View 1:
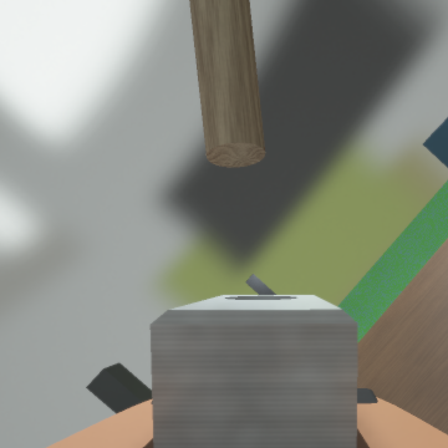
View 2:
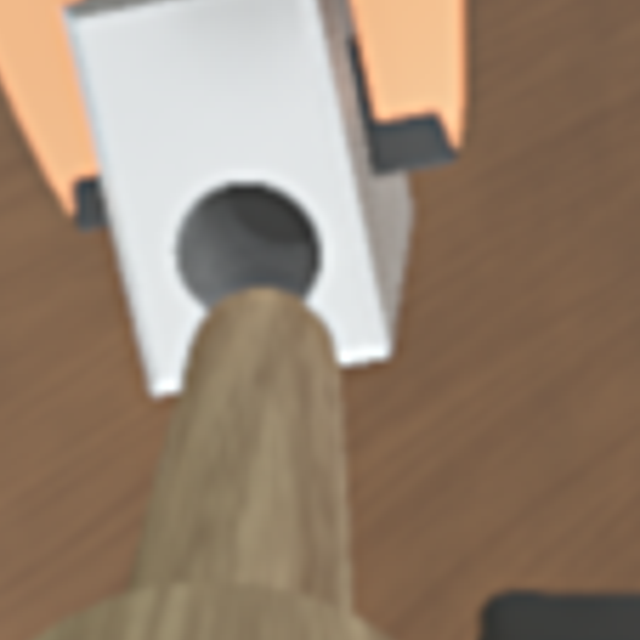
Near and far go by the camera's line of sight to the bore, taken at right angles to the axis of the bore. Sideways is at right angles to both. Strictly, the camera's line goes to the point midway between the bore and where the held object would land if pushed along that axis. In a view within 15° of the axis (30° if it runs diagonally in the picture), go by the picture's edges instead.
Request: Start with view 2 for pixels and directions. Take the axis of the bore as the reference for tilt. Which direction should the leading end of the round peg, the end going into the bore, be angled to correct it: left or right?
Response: right
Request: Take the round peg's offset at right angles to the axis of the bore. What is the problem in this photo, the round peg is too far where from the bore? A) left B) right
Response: B
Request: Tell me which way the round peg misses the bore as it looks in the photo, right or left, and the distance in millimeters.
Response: Right, 5 millimeters
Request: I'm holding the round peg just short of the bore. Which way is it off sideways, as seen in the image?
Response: Right.
